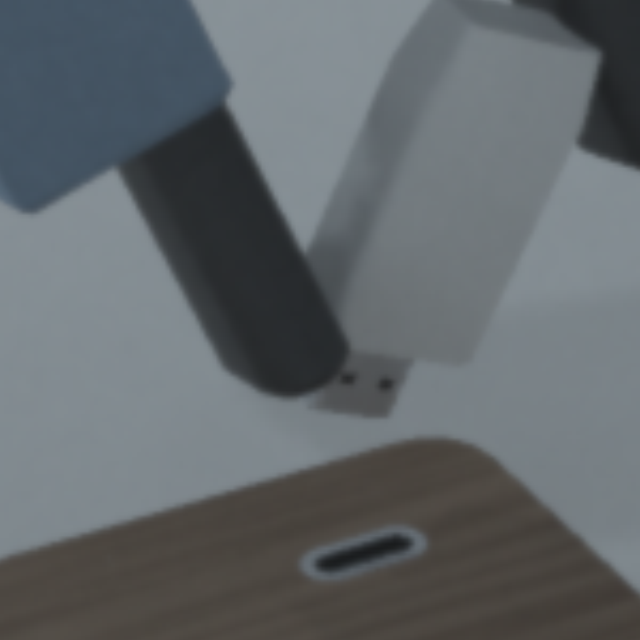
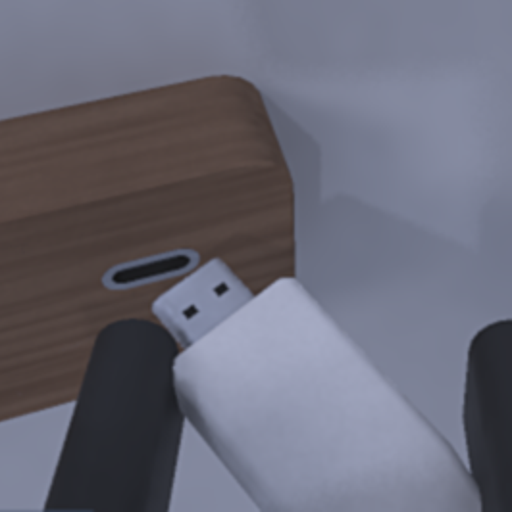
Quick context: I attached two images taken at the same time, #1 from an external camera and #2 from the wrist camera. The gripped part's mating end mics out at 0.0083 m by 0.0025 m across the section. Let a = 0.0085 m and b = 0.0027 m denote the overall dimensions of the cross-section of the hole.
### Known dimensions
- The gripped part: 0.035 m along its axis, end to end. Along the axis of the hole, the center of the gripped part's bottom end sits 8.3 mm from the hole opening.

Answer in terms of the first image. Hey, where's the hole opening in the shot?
(363, 553)

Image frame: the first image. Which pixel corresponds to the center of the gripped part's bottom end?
(343, 408)

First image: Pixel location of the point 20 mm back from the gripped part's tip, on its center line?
(443, 189)

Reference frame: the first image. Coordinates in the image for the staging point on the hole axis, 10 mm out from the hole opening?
(359, 445)

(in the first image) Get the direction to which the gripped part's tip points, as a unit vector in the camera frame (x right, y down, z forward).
[-0.43, 0.79, 0.43]

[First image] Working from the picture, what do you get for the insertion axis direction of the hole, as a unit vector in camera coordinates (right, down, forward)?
[-0.03, 0.80, 0.60]

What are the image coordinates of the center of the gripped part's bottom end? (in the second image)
(185, 282)

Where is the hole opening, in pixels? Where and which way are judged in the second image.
(151, 269)

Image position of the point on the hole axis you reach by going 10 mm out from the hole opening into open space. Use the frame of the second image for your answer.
(169, 348)

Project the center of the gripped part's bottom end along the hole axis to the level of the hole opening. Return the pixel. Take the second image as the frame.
(169, 217)

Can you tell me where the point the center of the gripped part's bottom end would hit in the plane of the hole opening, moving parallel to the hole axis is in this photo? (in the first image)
(347, 496)

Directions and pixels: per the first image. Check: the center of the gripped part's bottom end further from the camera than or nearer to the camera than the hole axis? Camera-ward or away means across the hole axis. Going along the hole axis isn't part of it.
further

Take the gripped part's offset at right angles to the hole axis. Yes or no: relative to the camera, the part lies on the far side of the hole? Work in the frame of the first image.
Yes

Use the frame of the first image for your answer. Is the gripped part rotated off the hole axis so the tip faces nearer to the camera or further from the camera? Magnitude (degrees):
6° nearer

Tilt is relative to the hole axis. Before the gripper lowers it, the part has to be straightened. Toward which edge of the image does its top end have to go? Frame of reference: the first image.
Left

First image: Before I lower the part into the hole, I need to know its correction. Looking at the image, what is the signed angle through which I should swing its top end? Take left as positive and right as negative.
24°

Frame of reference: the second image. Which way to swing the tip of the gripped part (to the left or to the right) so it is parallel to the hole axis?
right

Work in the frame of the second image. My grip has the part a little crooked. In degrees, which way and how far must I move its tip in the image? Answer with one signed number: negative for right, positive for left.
-24°
